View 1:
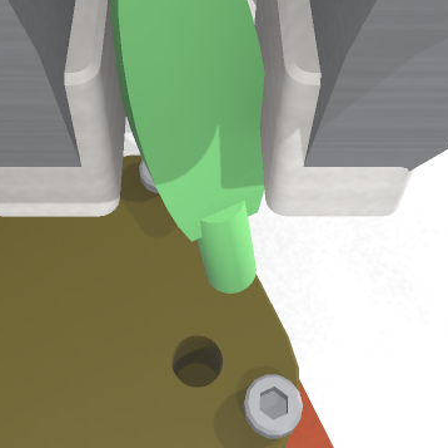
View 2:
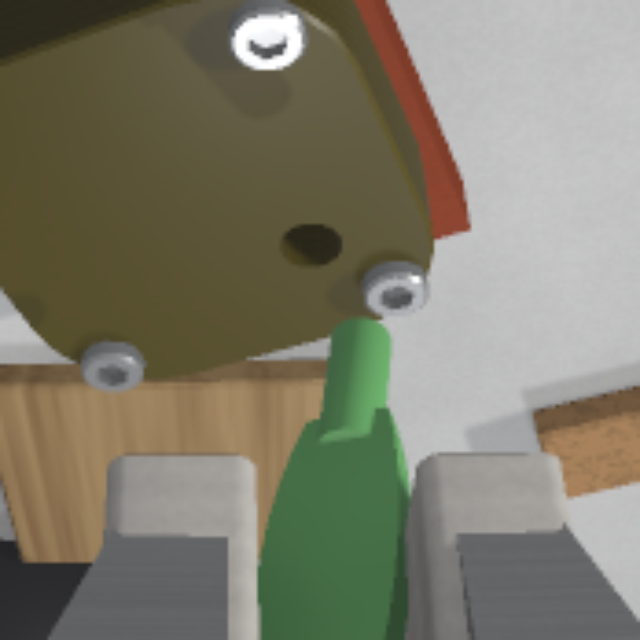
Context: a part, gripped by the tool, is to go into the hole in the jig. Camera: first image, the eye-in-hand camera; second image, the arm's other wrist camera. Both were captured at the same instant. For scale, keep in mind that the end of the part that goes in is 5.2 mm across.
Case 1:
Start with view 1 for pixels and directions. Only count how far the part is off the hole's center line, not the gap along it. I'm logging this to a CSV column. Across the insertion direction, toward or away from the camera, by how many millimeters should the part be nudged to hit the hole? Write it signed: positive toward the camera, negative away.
4.4
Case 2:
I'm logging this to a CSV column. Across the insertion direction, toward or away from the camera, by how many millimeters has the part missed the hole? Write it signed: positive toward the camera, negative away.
-4.4
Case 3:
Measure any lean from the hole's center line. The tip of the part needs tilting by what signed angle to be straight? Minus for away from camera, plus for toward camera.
-5°
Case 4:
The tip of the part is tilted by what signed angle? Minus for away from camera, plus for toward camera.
+5°
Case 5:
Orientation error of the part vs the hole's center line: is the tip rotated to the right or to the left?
right
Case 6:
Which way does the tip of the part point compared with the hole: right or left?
Right
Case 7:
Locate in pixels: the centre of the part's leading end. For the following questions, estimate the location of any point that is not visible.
(231, 271)
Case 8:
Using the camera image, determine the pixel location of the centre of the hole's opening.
(197, 360)
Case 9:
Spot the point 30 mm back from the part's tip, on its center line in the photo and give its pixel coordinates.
(187, 60)
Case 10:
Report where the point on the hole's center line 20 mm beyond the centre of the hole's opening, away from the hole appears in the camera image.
(198, 288)
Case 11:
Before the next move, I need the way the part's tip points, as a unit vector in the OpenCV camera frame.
[0.15, 0.70, 0.70]
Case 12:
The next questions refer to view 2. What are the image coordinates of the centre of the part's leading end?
(361, 339)
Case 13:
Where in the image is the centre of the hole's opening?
(310, 245)
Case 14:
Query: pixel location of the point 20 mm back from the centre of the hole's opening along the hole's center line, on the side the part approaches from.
(320, 418)
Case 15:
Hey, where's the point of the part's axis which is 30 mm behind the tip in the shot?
(327, 633)
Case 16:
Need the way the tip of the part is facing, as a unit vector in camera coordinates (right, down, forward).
[0.15, -0.66, 0.73]
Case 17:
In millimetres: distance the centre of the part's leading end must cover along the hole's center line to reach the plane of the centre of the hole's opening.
14.8 mm
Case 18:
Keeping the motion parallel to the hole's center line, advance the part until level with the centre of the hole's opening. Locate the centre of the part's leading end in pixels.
(350, 214)
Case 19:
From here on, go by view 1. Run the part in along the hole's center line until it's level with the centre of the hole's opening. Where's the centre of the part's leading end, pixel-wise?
(226, 325)
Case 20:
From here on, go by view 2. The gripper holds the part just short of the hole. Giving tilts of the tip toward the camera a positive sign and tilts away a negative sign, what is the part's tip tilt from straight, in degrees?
-7°
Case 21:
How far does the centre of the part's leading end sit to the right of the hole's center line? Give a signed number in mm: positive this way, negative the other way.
3.9
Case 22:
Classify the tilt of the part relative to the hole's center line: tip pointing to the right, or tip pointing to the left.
right
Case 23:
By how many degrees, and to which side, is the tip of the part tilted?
8° to the right
